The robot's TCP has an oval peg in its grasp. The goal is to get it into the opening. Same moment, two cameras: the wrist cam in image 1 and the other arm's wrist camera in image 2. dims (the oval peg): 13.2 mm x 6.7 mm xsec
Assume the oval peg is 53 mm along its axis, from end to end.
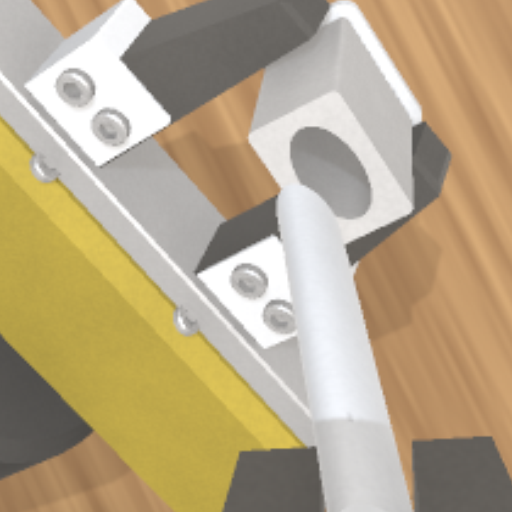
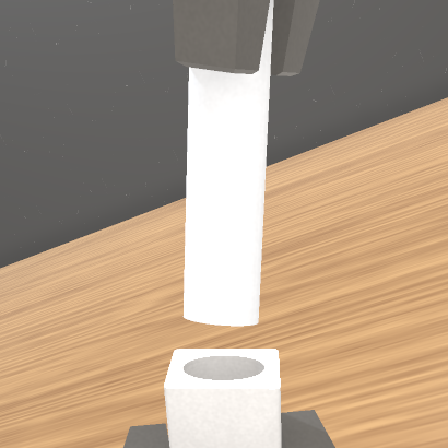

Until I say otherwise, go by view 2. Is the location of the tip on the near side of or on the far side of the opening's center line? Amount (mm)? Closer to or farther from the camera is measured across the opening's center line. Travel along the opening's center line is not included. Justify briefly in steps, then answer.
View 2: tip at [220, 319], opening at [223, 367]
View 1: tip at [310, 227], opening at [331, 173]
Let g be the gap along the axis, d the offset away from view 2's camera, and s the offset to the right in view 2
s ≈ -0.1 mm
In view 2 it looks 8.2 mm out along the axis: 0.85 g + 0.52 d = 8.2
In view 1 it looks 6.8 mm out along the axis: 0.5 g - 0.58 d + 0.65 s = 6.8
Solving: g = 11.1 mm, d = -2.3 mm
So: 2.3 mm to the near side
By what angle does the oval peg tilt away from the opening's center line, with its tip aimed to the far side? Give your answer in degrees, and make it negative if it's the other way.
-9
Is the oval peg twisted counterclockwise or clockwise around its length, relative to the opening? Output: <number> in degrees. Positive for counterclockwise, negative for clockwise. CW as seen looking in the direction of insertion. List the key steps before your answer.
Across its tip, its midline runs from [184, 315] to [257, 322]
Matched to the opening, that would run from [183, 317] to [257, 321]
So it's rolled about 6° clockwise
So: -6
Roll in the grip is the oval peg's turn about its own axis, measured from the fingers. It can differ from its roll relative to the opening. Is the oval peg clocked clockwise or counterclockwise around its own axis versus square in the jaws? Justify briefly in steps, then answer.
Across its tip, its midline runs from [184, 315] to [257, 322]
Square in the fingers, that would run from [189, 312] to [253, 326]
So it's rolled about 21° counterclockwise
So: counterclockwise
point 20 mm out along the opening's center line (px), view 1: [321, 260]
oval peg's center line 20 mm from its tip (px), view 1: [330, 323]
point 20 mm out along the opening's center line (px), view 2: [217, 265]
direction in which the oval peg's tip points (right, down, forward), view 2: [-0.03, 0.99, 0.17]
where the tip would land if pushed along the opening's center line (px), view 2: [223, 374]
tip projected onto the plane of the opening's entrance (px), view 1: [316, 181]
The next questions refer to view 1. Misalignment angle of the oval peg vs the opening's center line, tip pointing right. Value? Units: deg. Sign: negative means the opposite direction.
-10
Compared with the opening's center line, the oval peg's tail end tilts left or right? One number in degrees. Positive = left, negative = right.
-10
